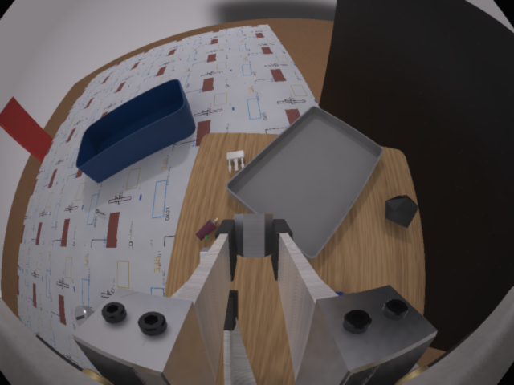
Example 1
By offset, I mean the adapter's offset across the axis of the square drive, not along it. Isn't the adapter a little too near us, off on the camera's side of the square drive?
Yes

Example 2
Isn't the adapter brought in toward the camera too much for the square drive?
Yes

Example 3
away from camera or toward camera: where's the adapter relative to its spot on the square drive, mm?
toward camera, 14.7 mm

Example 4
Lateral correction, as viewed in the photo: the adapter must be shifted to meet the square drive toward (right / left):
Left

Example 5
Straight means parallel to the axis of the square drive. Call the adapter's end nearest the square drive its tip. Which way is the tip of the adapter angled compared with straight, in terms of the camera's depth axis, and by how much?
Toward the camera, 10.3°
